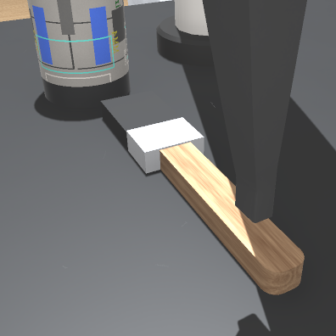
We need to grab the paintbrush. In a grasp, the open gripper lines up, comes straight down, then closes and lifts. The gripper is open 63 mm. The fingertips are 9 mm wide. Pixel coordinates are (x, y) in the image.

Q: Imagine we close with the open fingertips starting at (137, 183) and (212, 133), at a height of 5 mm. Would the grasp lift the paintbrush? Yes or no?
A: Yes
